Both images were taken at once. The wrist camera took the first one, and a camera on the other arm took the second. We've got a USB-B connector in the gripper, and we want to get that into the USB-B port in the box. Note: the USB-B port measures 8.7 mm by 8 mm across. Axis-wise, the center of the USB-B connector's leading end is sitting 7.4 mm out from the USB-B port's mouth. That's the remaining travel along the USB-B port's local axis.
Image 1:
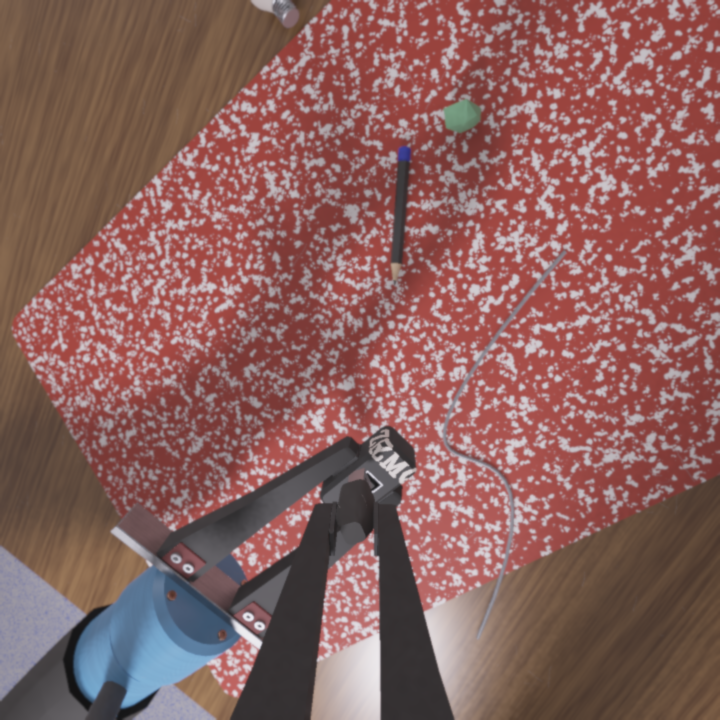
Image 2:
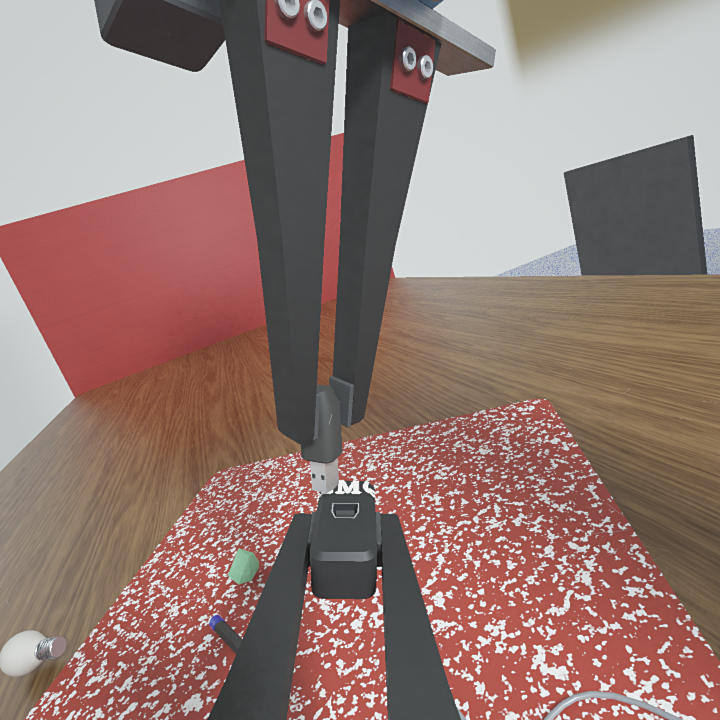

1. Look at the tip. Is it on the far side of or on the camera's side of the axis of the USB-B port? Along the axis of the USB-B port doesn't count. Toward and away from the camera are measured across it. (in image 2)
far side
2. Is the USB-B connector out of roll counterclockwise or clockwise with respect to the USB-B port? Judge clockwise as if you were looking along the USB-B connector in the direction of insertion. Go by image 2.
clockwise
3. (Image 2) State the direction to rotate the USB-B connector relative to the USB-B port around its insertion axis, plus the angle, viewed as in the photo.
counterclockwise, 23°
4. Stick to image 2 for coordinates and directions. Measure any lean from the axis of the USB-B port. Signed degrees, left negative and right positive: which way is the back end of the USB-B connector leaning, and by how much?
-2°
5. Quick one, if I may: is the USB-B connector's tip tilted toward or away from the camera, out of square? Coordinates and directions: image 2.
Toward
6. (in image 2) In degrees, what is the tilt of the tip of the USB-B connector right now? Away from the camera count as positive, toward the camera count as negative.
-3°
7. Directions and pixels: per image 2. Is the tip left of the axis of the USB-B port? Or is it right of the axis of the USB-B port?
left
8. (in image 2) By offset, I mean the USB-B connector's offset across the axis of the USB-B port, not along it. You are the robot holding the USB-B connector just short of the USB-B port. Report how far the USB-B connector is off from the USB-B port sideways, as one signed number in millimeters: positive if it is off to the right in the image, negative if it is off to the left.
-7 mm
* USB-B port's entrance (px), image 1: (367, 483)
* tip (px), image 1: (359, 478)
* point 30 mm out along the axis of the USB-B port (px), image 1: (363, 530)
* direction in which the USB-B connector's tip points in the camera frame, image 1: [0.06, -0.26, 0.96]
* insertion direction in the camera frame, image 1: [0.07, -0.32, 0.94]
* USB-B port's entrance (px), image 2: (345, 510)
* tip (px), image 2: (324, 486)
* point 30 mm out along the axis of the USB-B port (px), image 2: (344, 431)
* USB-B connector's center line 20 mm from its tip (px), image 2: (320, 433)
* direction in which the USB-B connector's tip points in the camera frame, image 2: [0.04, 0.97, 0.24]
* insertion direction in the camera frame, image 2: [0.00, 0.96, 0.29]
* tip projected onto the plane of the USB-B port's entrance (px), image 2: (324, 505)
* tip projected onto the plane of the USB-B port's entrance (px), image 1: (361, 468)
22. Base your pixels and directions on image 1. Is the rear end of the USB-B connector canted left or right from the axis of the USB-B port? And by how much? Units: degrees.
0°
